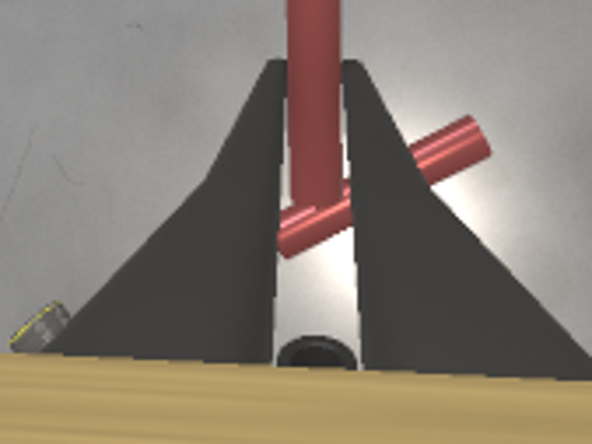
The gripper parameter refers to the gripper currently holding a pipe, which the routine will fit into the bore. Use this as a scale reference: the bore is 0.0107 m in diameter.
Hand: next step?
It's lined up and straight, so push it straight in.
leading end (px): (315,194)
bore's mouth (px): (316,362)
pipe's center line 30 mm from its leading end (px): (314,45)
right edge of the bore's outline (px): (344,363)
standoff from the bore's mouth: 36.4 mm
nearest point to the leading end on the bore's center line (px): (315,193)
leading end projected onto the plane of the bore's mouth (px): (316,362)
